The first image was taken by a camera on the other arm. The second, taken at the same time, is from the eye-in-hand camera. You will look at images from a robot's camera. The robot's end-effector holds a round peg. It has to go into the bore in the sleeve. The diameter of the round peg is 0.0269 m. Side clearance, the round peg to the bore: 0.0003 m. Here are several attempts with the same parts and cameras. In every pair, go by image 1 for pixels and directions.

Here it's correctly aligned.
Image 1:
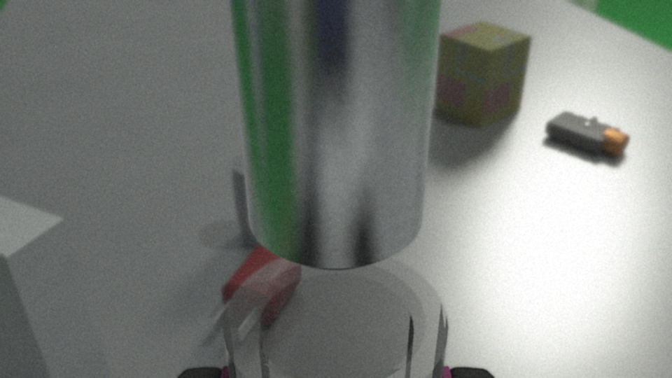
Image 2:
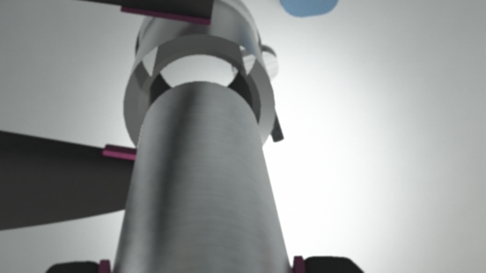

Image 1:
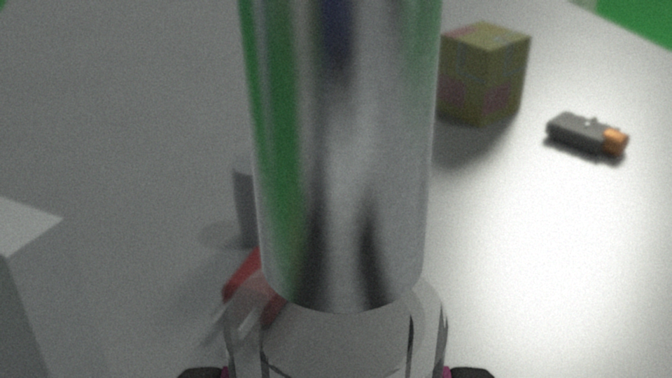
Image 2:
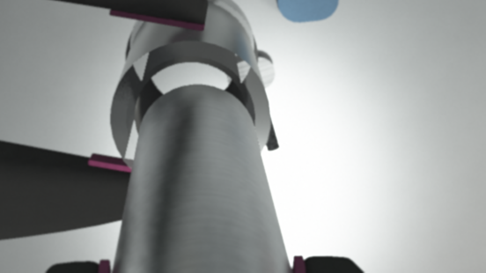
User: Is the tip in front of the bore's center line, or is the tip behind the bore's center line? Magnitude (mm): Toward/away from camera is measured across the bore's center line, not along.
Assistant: behind, 1.8 mm
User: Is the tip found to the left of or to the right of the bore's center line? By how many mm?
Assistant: right, 1.1 mm
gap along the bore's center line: 9.9 mm

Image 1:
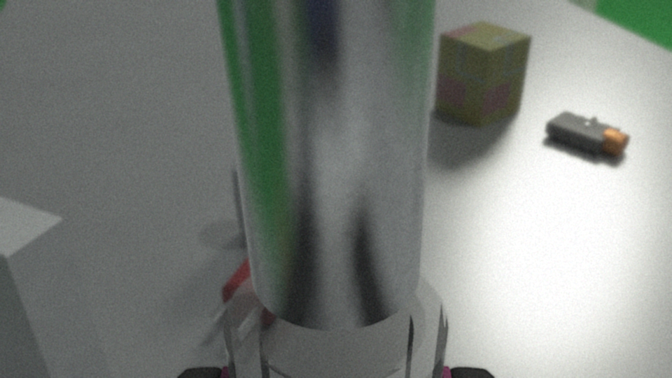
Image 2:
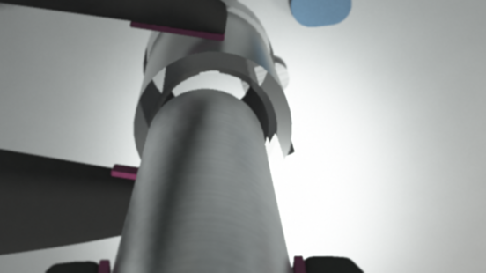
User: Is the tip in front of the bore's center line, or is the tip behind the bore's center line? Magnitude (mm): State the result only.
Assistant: in front, 2.0 mm
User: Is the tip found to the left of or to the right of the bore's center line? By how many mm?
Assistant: 0.0 mm
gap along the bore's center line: 10.5 mm

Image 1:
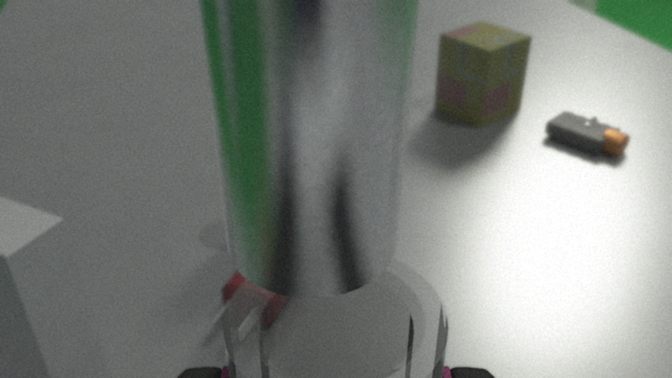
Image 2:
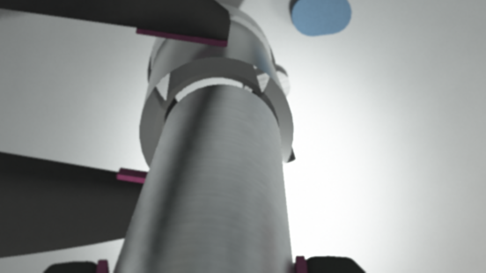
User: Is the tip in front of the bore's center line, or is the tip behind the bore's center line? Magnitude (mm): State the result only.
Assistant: behind, 0.3 mm
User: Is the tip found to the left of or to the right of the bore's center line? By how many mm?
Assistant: left, 3.8 mm
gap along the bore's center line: 15.5 mm
